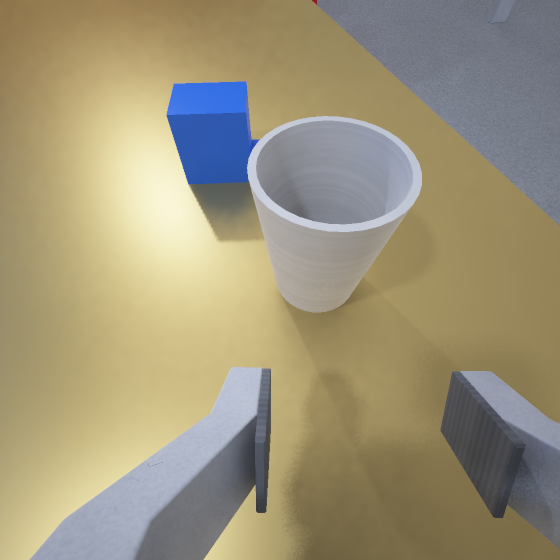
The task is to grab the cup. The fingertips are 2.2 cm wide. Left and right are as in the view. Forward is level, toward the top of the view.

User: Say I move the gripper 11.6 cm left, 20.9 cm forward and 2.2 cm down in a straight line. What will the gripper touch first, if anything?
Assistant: The cup
